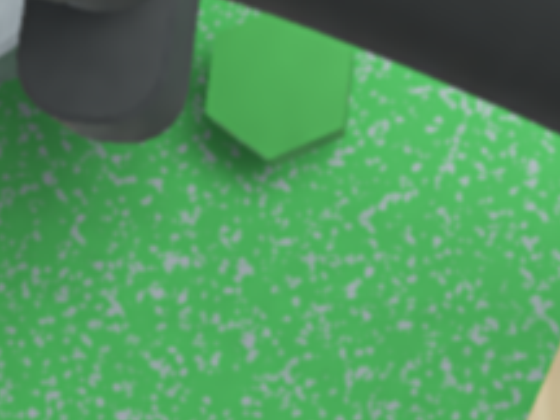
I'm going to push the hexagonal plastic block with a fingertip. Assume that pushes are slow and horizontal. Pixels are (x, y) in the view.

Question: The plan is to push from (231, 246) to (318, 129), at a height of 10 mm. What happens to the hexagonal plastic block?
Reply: It slides, and turns counterclockwise by about 35° (seen from above).

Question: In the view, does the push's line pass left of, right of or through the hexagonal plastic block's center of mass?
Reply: Right of it

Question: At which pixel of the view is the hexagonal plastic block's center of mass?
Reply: (281, 85)

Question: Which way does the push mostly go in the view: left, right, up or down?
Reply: up
